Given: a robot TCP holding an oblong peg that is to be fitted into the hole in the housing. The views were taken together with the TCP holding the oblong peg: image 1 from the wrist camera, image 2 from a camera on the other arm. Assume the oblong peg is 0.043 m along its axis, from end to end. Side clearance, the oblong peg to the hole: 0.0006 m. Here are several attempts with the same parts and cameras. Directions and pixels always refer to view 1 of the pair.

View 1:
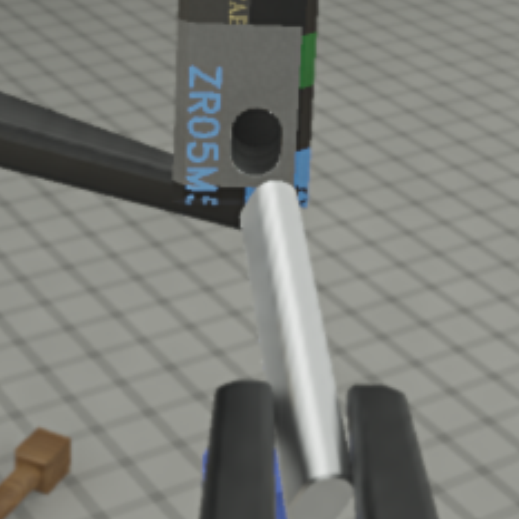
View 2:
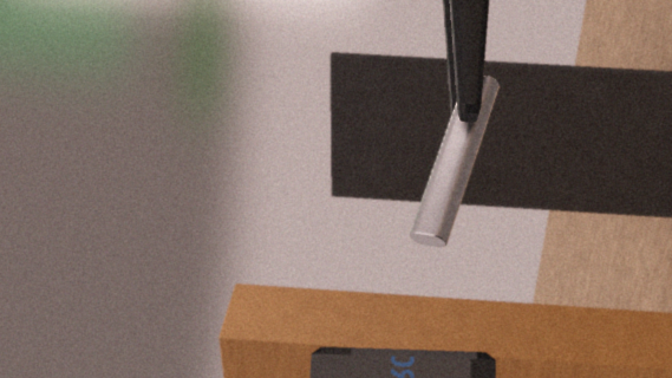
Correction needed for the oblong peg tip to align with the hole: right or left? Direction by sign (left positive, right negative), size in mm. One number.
1
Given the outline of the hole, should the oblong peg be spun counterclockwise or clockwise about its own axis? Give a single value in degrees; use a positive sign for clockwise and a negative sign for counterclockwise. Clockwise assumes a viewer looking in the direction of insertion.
-23
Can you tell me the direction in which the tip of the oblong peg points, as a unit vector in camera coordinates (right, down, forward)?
[-0.12, -0.54, 0.83]

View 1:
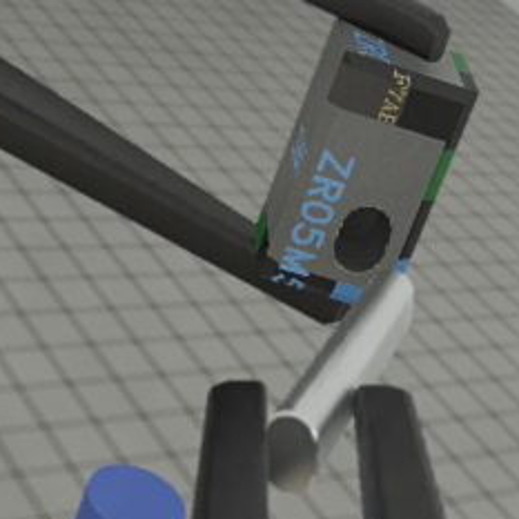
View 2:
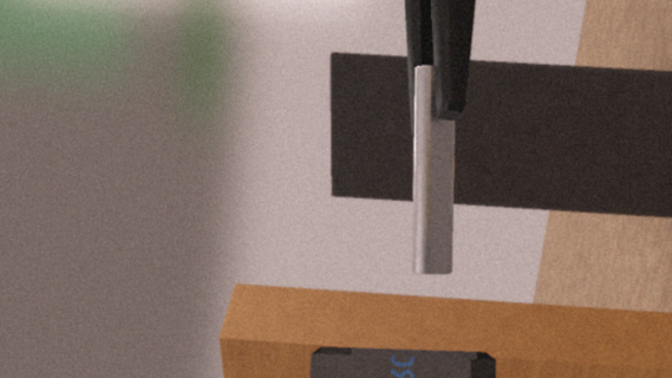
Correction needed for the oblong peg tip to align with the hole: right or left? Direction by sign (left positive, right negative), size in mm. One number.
2
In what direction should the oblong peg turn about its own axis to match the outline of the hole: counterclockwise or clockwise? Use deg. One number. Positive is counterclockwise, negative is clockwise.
-17
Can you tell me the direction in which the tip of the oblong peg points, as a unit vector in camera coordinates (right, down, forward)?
[0.30, -0.13, 0.94]

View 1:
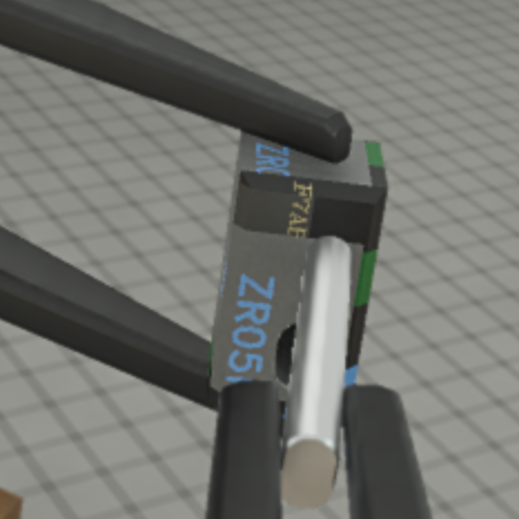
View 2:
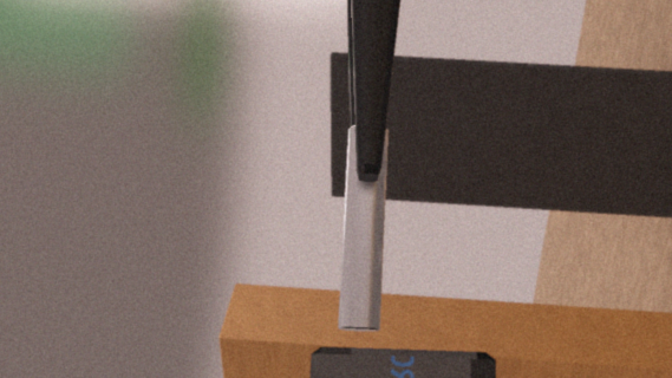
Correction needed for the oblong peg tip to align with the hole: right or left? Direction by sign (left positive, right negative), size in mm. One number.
4
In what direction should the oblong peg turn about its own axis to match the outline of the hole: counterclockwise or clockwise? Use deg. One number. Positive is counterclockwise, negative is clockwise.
2
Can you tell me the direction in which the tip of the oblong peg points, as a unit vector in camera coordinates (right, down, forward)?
[0.08, -0.27, 0.96]

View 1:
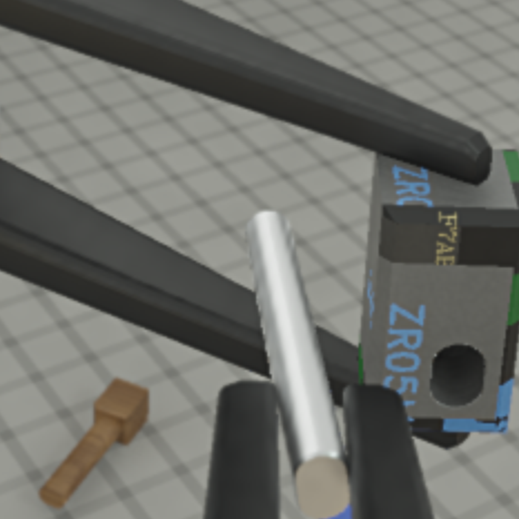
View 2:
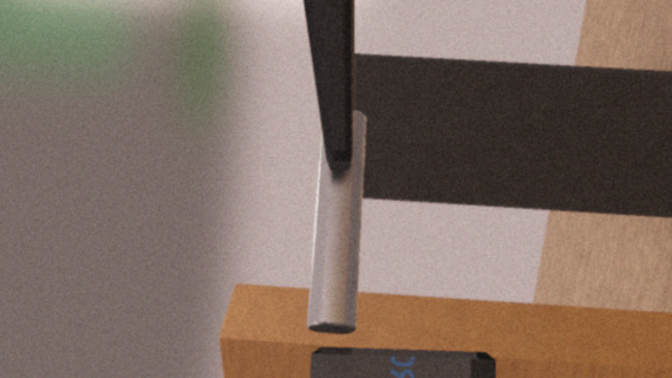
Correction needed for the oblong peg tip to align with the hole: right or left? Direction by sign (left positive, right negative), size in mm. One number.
-22
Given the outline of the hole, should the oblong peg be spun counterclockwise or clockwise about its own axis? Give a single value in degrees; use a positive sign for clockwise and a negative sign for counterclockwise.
9
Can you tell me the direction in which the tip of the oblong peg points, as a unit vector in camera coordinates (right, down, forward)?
[-0.12, -0.39, 0.91]

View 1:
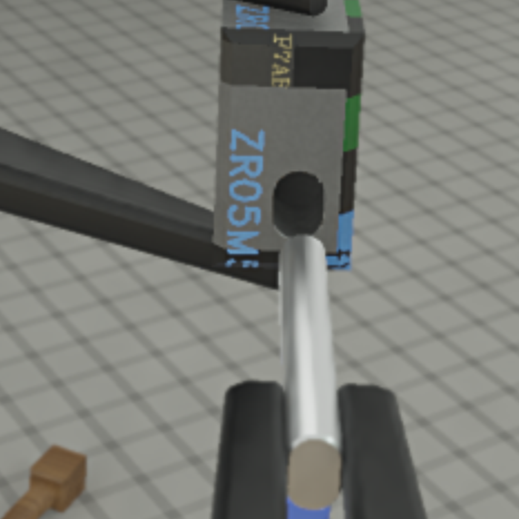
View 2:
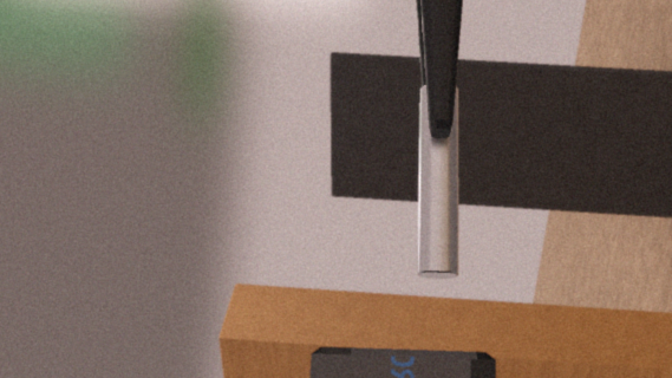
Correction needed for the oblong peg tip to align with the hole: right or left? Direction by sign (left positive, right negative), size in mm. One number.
0
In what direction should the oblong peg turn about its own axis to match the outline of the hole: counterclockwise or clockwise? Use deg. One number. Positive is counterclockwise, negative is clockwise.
0
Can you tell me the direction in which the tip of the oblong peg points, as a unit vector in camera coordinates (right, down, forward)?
[-0.01, -0.28, 0.96]
